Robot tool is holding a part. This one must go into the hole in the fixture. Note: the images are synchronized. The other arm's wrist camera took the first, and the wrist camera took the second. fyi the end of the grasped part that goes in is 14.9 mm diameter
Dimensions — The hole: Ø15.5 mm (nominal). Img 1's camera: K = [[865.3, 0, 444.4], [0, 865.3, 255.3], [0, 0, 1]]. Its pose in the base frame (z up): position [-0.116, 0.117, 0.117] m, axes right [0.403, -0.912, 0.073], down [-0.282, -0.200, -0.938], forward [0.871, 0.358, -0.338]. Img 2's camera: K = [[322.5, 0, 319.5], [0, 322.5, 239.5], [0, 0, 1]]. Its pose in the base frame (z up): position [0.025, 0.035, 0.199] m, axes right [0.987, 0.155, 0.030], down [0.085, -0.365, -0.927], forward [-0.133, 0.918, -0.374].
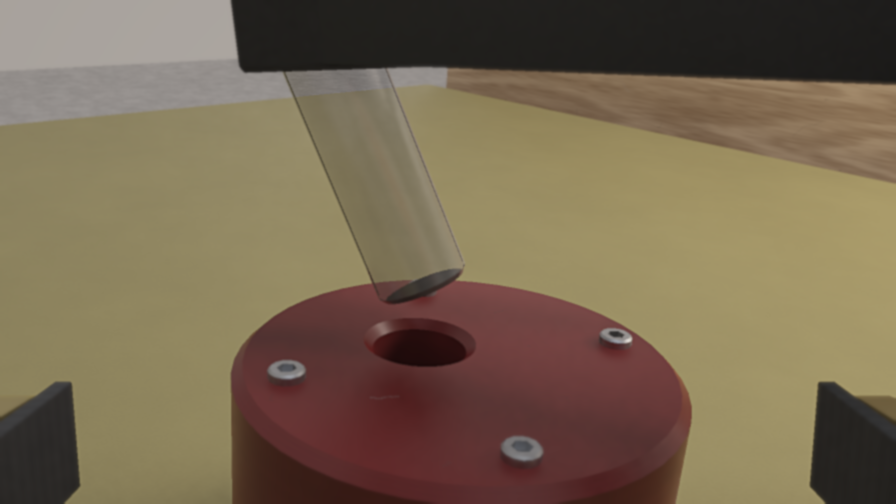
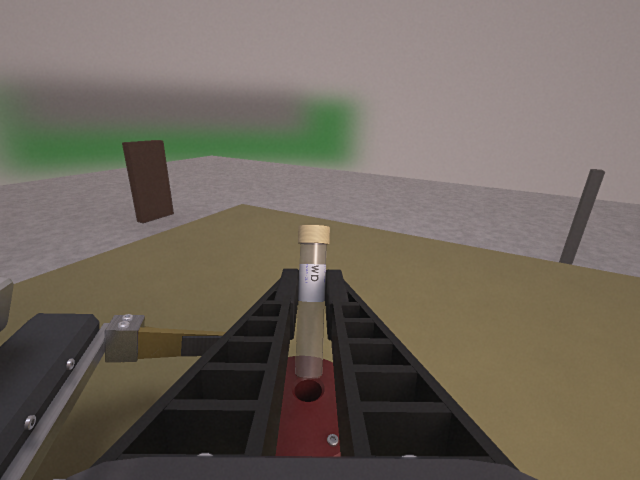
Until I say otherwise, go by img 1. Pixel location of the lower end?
(424, 286)
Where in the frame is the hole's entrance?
(420, 341)
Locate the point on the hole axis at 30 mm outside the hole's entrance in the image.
(432, 161)
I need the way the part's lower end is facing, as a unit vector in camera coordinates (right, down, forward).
[0.37, 0.91, 0.19]
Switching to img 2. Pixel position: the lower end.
(308, 375)
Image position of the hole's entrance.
(308, 388)
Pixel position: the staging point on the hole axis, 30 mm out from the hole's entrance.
(309, 345)
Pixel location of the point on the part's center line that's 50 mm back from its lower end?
(312, 282)
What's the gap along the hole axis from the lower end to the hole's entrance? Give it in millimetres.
9.7 mm
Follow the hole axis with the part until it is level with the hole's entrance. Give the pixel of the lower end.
(308, 388)
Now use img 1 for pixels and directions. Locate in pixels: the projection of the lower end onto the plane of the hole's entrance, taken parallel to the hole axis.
(420, 340)
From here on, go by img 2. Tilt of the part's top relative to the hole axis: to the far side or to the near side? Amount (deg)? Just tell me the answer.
far side, 26.8°
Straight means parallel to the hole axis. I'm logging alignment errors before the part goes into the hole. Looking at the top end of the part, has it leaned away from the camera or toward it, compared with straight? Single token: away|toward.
away
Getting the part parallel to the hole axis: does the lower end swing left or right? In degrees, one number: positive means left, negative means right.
-1.0
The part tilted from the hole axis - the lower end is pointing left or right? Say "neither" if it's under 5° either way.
neither
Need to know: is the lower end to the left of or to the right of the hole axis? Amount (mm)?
0.0 mm
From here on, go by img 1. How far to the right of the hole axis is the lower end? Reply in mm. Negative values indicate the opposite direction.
0.0
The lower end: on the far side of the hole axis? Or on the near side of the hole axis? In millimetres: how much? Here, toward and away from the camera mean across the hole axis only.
0.0 mm
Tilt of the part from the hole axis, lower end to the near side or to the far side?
near side
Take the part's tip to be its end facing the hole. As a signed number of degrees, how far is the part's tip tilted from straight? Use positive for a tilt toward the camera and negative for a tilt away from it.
+7.9°
